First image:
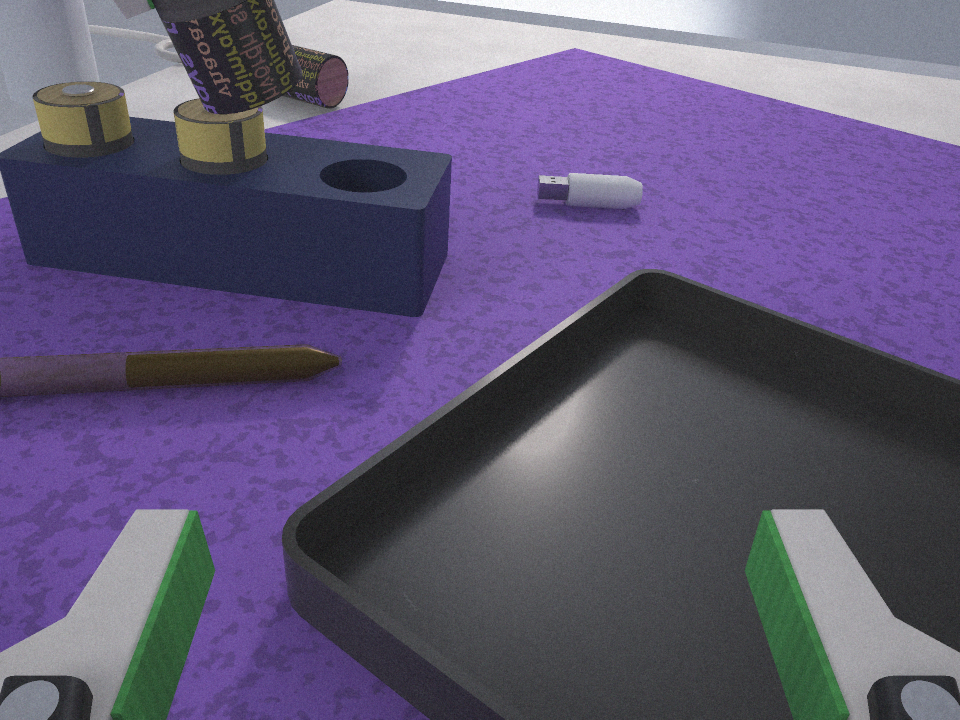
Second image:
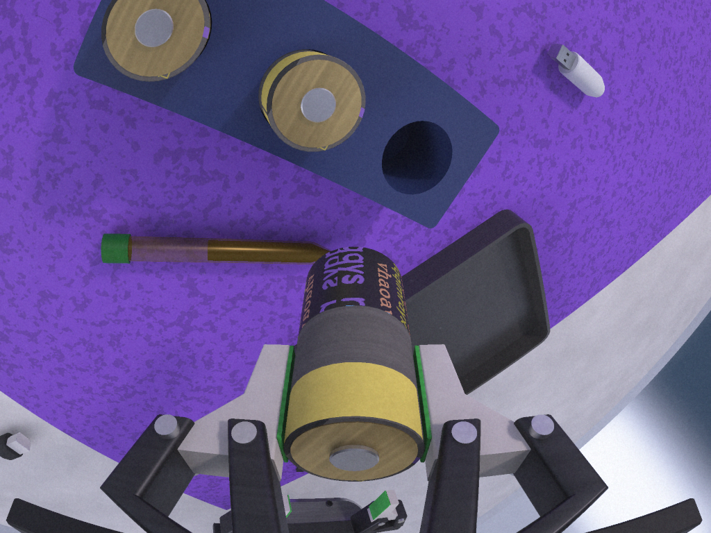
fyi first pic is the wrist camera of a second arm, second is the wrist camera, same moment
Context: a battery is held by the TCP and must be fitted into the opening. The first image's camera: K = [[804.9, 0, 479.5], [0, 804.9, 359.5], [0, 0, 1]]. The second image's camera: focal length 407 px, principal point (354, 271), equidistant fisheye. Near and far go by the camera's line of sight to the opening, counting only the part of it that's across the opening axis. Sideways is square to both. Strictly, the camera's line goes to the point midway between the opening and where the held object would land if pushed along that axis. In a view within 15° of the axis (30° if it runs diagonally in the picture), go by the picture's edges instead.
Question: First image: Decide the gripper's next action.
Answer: Swing the battery's back end 18° right and 5° away from the camera, pivoting on its tip. Shift the battery 28.6 mm right and 28.0 mm away from the camera. Then push it straight in.
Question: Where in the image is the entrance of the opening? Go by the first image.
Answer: (363, 175)
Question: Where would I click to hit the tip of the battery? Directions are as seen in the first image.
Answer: (253, 89)
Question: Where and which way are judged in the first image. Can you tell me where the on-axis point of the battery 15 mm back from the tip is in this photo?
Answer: (227, 30)
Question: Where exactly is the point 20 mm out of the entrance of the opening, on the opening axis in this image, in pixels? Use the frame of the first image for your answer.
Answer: (362, 110)
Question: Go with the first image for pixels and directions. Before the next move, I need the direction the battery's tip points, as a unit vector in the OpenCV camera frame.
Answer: [0.23, 0.71, 0.66]
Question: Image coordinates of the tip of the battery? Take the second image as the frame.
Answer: (354, 286)
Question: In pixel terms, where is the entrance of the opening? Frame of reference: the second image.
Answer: (418, 158)
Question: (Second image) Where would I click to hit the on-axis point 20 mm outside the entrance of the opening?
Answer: (448, 181)
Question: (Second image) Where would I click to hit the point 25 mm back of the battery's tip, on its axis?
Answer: (354, 355)
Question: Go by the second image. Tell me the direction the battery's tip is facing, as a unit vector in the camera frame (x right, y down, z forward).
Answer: [0.00, -0.59, 0.80]
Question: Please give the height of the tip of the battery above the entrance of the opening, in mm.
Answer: 34.2
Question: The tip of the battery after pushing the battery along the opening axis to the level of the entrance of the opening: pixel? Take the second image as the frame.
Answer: (321, 226)
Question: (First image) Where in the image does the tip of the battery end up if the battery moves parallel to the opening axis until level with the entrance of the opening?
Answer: (265, 215)
